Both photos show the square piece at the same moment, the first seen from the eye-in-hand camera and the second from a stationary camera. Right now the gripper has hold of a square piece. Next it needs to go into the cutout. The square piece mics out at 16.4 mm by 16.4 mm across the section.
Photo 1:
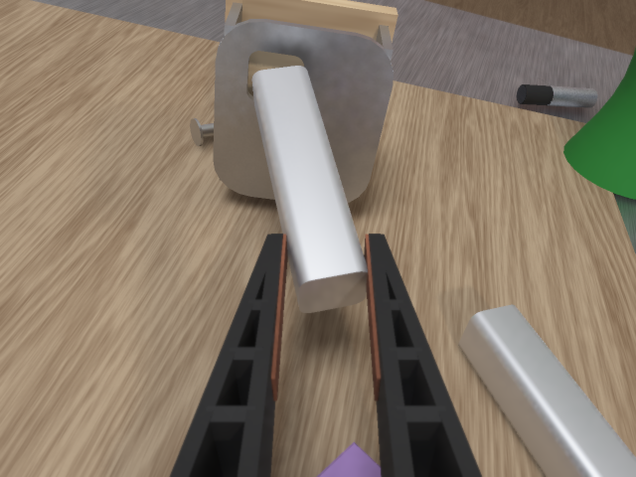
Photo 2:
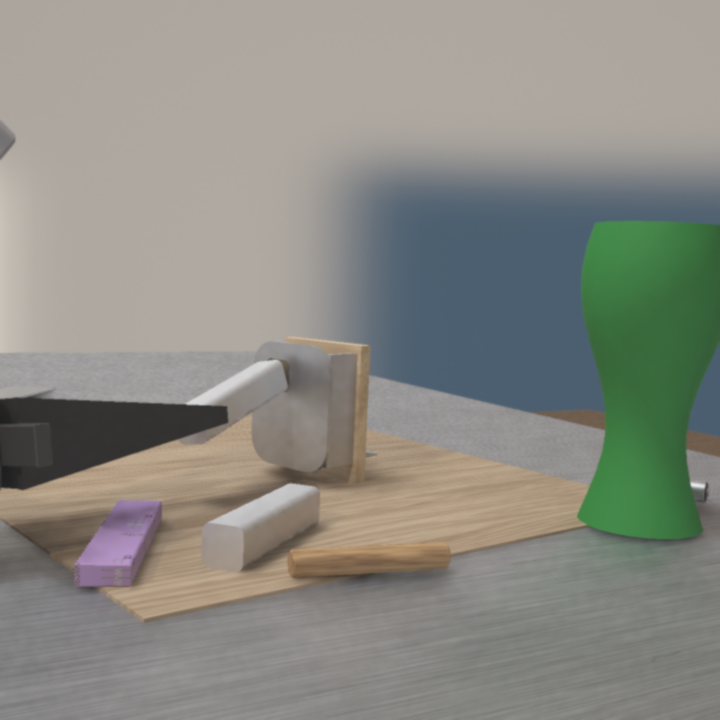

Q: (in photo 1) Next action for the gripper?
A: Swing the square piece's back end 16 deg to the left and 13 deg nearer to the camera, pivoting on its tip. Turn it 9 deg clockwise, as seen from its back end. Shift the square piece 2.2 mm to the left. Then push it straight in.

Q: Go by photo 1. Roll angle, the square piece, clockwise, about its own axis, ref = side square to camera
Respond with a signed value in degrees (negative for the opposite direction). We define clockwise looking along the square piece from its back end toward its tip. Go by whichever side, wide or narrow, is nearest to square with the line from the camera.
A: +9
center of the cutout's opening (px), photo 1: (275, 79)
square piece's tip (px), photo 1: (280, 89)
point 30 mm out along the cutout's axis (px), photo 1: (266, 129)
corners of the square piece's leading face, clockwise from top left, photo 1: (251, 71), (307, 64), (307, 106), (255, 113)
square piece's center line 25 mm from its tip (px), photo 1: (296, 151)
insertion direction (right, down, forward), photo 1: [0.01, -0.65, 0.76]
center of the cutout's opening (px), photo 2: (277, 375)
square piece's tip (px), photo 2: (271, 376)
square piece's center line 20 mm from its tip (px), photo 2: (249, 389)
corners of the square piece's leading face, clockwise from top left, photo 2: (253, 362), (280, 359), (288, 390), (261, 393)
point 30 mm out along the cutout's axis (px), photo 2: (232, 378)
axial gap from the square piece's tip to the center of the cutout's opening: 6.4 mm
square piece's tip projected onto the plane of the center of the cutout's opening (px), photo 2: (280, 375)
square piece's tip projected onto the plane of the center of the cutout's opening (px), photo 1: (282, 80)
